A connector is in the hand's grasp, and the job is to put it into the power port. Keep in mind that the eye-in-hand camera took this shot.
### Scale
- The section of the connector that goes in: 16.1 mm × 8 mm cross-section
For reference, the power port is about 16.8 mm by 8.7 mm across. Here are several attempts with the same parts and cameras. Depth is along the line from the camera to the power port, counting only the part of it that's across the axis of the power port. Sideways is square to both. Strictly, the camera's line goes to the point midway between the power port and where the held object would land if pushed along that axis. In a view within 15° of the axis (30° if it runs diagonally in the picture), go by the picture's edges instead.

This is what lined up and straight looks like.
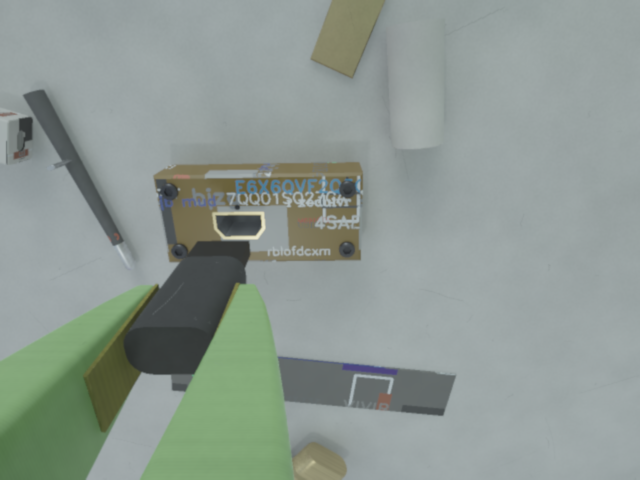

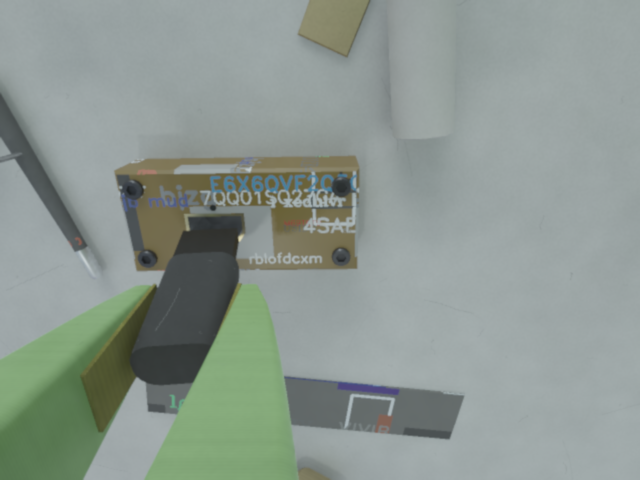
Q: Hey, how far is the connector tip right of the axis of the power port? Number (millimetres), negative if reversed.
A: -0.2
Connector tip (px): x=212, y=239
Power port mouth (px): x=216, y=229
